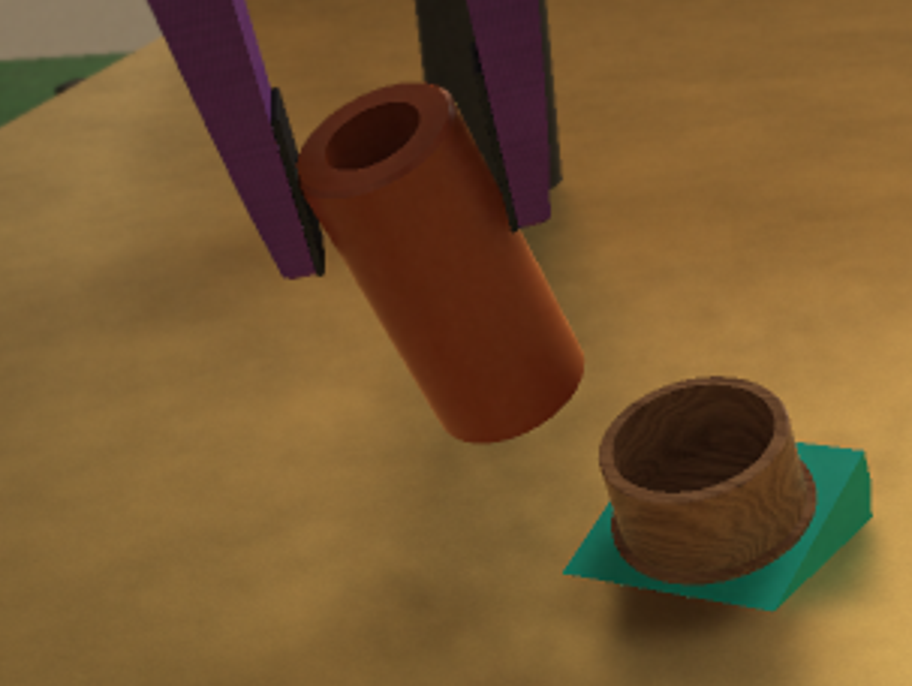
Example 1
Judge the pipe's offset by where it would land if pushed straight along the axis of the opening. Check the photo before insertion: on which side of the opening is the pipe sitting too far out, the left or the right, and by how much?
The left, 34 mm

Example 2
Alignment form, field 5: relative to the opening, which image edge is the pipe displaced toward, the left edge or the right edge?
Left edge

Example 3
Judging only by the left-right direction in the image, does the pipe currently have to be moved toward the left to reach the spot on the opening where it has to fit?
No

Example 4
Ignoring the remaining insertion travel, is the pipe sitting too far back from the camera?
Yes.

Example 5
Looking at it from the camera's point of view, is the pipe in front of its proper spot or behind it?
behind

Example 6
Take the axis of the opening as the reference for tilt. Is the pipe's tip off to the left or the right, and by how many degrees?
The right, 7.6°

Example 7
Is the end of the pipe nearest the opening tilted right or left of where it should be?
right

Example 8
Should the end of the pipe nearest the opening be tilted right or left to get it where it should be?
left

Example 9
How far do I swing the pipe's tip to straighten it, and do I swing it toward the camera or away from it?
3.4°, toward the camera
